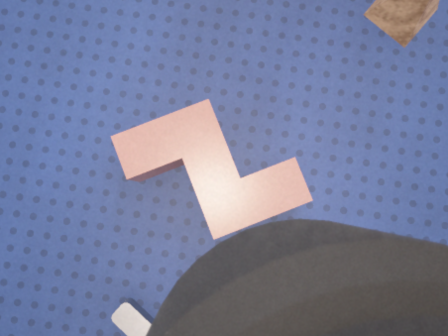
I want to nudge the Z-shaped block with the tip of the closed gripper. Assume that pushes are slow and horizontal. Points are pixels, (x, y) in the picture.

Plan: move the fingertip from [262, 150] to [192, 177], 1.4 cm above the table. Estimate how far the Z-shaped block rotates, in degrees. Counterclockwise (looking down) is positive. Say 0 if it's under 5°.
0
